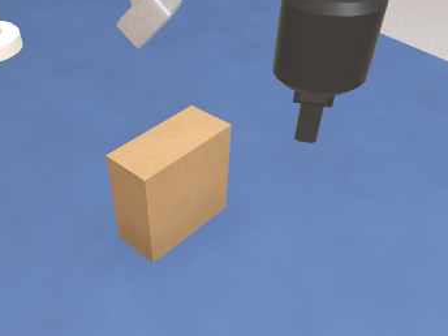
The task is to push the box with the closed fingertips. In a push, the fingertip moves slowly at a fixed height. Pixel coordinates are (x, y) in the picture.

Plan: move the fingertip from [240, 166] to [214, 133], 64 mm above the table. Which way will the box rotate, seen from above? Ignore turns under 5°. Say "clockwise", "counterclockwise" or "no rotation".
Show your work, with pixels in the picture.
In the picture, it goes mostly up.
The center of mass is at [172, 184]. Projected to the push's height, it's at [171, 159].
The push's line passes right of the center of mass.
Pushing up, right of the center of mass, turns it counterclockwise.
Answer: counterclockwise
